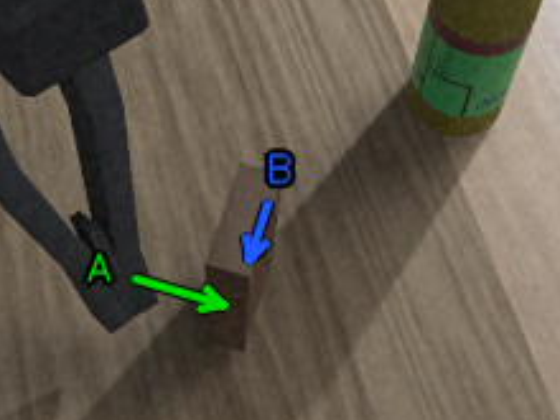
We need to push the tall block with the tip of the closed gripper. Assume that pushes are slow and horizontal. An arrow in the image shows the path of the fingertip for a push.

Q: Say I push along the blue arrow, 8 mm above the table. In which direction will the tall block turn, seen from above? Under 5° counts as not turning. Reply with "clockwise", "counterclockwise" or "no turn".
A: no turn
